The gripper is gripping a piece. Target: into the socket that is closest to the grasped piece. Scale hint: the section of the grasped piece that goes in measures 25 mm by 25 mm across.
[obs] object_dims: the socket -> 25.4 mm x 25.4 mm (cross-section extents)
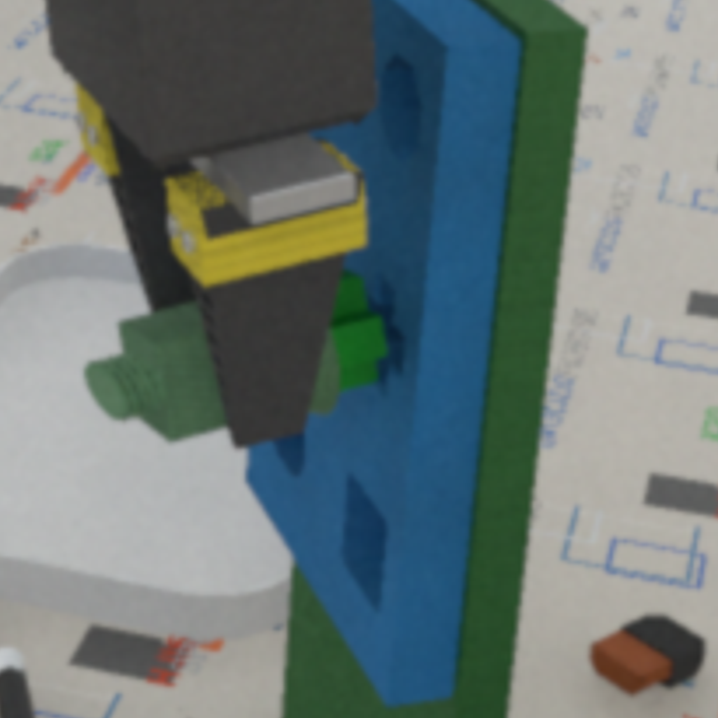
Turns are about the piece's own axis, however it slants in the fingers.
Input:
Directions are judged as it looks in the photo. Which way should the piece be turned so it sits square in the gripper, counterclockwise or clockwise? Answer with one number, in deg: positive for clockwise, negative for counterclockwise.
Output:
14
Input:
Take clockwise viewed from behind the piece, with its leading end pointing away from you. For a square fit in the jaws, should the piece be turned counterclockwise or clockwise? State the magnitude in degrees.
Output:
Clockwise, 14°
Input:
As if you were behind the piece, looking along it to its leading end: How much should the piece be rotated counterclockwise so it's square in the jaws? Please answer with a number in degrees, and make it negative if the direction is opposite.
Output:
-14
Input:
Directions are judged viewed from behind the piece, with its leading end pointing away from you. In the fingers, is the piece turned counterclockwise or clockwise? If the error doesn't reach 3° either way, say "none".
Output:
Counterclockwise
